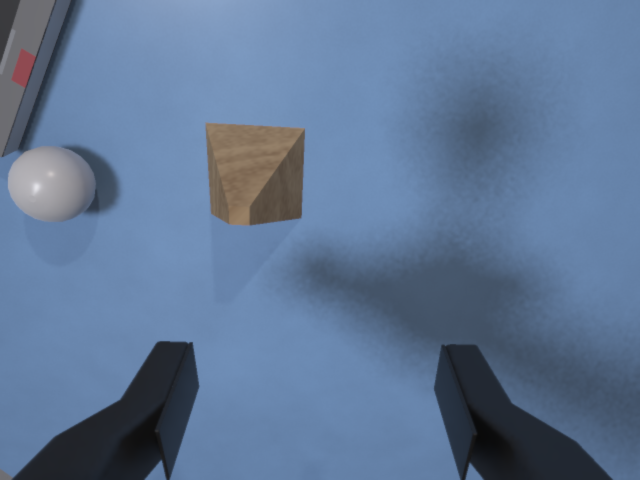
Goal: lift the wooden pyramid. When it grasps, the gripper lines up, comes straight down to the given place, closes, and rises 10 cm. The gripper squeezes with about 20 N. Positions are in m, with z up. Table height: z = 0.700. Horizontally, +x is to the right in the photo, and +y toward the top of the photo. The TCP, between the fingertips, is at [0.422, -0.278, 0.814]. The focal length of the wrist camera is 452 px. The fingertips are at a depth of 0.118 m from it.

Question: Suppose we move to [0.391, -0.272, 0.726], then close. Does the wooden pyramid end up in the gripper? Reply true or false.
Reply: true

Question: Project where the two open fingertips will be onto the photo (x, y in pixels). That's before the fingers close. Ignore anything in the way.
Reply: [174, 207] and [321, 208]

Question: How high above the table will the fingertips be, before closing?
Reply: 0.026 m
